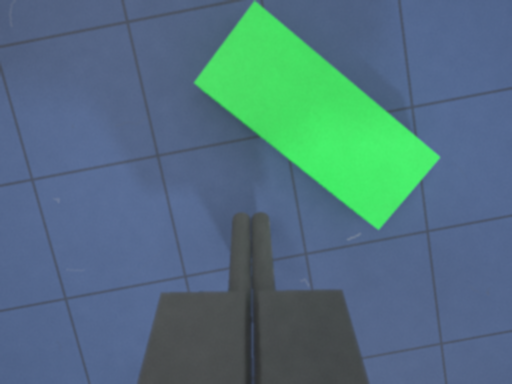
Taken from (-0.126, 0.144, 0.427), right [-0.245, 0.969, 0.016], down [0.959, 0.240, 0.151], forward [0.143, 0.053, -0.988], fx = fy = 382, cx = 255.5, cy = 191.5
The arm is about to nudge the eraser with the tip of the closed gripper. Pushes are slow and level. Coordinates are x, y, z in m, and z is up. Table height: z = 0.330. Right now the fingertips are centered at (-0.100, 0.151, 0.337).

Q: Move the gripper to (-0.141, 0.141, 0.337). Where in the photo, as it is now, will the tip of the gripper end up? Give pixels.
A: (256, 66)

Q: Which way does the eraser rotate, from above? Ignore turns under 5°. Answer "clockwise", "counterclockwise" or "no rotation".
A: clockwise
